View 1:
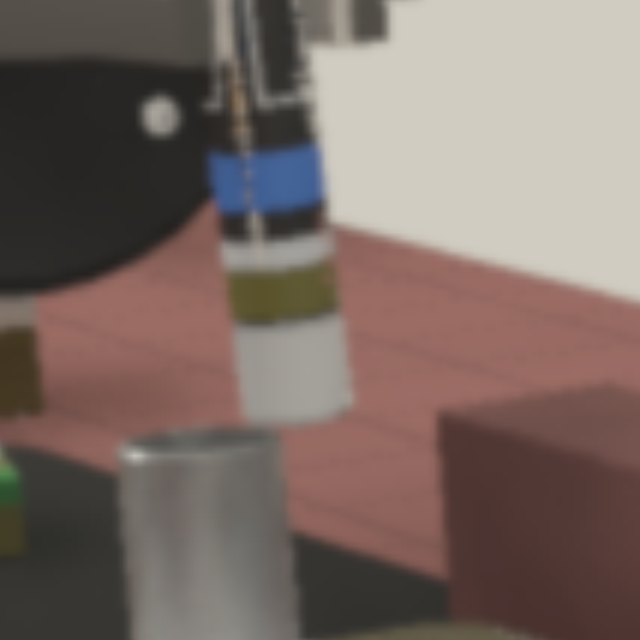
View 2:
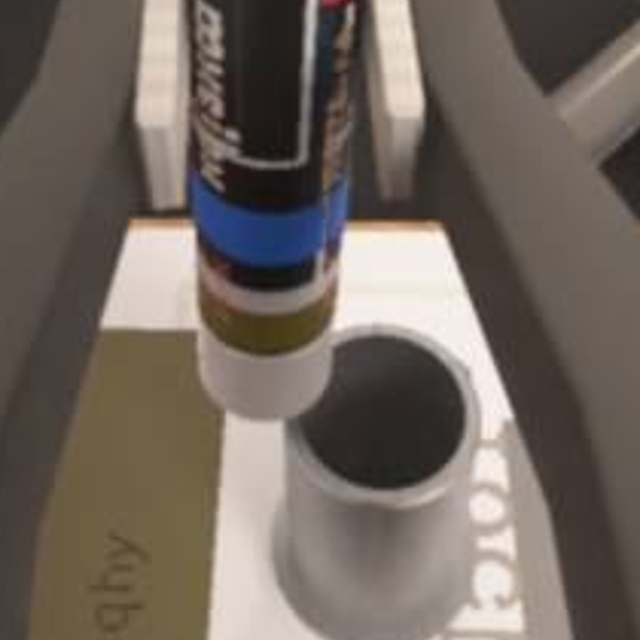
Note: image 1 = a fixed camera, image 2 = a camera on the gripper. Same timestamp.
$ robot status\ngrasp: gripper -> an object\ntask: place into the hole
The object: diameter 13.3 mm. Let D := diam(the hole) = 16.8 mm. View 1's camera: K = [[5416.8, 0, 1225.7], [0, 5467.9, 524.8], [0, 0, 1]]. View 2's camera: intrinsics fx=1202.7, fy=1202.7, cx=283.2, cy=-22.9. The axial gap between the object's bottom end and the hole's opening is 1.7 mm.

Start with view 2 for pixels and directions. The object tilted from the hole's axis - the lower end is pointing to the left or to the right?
left

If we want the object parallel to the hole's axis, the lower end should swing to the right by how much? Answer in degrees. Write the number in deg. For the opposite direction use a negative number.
3

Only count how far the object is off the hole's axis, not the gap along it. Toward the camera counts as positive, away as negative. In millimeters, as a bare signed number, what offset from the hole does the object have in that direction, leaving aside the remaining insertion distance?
-3.5

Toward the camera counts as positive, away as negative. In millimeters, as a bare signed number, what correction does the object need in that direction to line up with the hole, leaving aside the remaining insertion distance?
3.5

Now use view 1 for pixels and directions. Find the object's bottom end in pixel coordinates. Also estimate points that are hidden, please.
[298, 415]

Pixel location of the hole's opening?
[199, 440]

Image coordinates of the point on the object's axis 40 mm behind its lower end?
[257, 88]

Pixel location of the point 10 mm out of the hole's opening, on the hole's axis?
[192, 358]

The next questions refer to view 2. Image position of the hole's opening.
[381, 408]

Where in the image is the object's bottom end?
[265, 366]

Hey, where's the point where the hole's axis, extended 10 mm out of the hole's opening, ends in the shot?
[385, 353]

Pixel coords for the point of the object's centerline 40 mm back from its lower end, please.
[273, 93]

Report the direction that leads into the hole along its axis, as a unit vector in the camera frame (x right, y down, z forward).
[0.02, 0.75, 0.66]

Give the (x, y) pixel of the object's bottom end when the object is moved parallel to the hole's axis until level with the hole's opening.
[265, 375]

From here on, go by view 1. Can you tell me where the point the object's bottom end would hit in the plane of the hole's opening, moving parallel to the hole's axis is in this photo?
[300, 429]

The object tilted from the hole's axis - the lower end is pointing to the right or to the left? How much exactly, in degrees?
right, 2°
